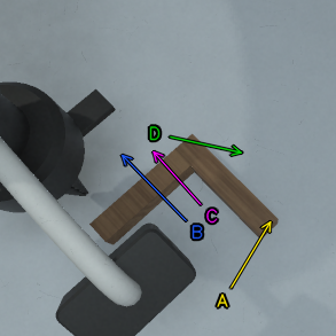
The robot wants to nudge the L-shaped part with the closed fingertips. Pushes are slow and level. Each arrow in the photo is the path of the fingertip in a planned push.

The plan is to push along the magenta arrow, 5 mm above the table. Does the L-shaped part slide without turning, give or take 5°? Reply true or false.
true
